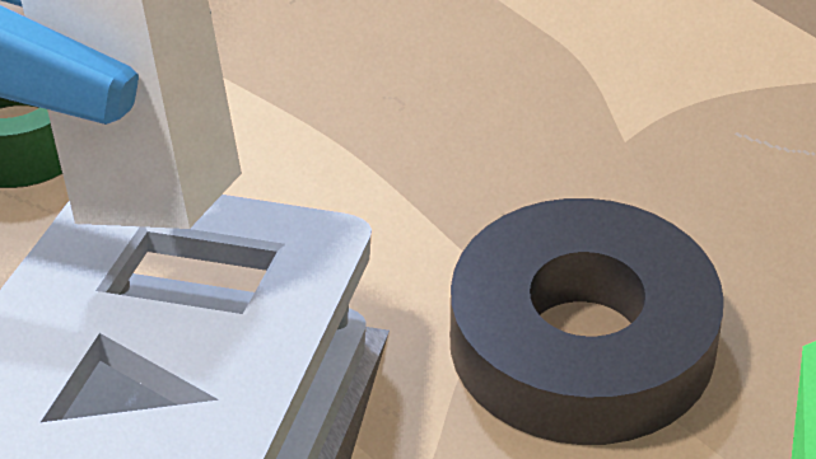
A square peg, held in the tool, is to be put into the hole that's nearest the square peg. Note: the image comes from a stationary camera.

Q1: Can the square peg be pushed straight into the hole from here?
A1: No. Tilt the square peg's tail end 11° right and 3° to the near side, pivoting on its tip. Turn it 8° counterclockwise, as seen from its tail end. Shift the square peg 4.9 mm right and 2.2 mm to the far side. Then slide it straight in.
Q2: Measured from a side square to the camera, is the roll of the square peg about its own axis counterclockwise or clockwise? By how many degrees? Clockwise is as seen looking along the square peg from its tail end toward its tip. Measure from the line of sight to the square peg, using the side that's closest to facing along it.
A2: 31° clockwise
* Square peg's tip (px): (159, 198)
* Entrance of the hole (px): (193, 266)
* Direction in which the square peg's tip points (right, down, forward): [0.09, 0.86, 0.49]
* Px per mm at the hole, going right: 6.8
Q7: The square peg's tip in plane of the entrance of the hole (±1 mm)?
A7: No
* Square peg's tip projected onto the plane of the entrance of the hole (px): (159, 273)
